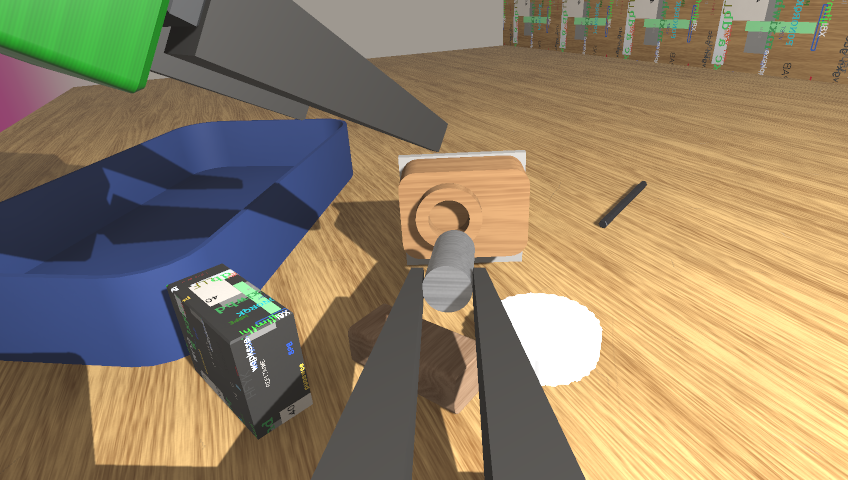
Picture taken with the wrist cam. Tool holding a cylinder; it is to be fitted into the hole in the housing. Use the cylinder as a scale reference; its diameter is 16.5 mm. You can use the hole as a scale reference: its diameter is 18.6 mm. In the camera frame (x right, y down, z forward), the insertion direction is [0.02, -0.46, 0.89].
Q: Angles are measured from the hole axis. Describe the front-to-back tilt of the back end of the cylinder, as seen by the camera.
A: Leaning toward the camera
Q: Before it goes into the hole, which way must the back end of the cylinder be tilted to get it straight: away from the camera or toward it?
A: The back end must be tilted 9° away from the camera.
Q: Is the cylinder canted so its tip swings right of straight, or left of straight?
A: Right
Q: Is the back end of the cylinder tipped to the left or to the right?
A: left
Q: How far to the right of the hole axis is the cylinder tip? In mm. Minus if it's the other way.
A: 1.8
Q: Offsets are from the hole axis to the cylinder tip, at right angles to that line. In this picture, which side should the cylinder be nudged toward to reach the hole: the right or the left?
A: It should be nudged toward the left.
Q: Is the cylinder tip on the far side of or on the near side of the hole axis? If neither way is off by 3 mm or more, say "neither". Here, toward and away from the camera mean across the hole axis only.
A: neither
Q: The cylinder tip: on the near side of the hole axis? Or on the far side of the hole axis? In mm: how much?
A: 1.9 mm to the far side
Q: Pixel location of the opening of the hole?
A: (449, 219)
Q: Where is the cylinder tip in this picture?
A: (454, 249)
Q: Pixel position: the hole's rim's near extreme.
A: (448, 200)
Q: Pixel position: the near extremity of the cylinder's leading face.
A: (454, 229)
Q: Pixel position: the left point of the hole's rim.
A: (428, 220)
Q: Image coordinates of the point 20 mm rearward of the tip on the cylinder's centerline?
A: (451, 267)
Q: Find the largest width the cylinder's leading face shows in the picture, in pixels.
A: 41
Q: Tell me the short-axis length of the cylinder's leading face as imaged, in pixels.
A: 38
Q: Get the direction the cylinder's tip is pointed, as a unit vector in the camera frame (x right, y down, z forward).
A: [0.10, -0.32, 0.94]
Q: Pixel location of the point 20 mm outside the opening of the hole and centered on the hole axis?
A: (449, 239)
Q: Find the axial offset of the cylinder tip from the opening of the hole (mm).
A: 25.4
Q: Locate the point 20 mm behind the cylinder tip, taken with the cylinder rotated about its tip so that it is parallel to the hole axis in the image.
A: (455, 274)
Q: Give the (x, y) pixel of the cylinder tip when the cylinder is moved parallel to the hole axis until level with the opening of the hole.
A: (453, 223)
